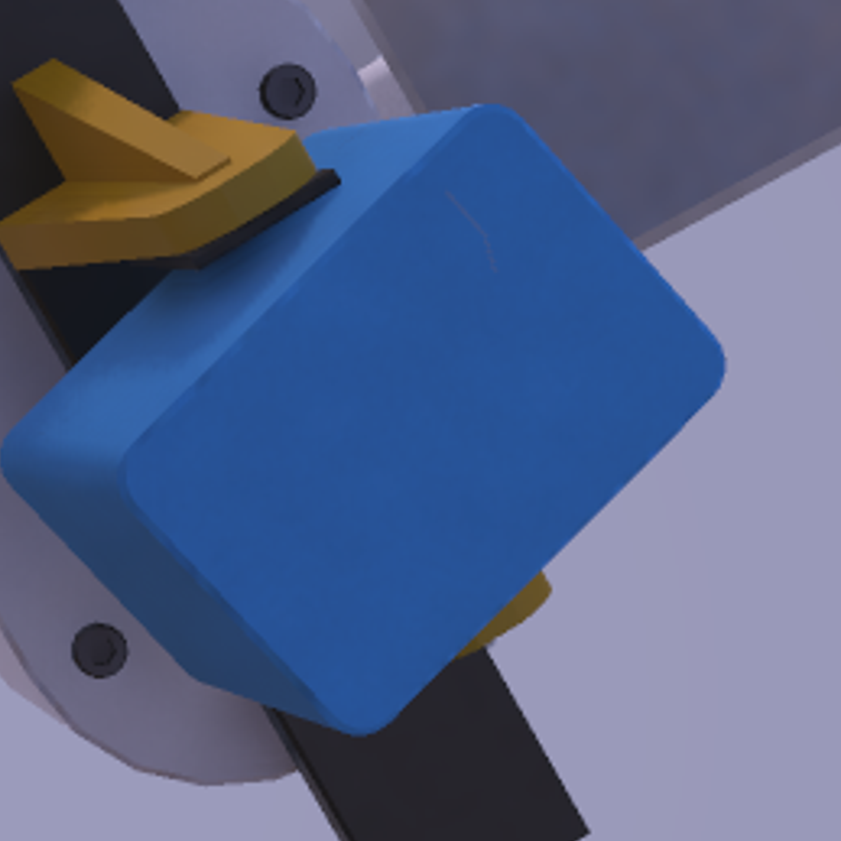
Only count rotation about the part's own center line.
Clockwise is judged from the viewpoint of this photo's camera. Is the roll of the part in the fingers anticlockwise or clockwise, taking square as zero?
Anticlockwise
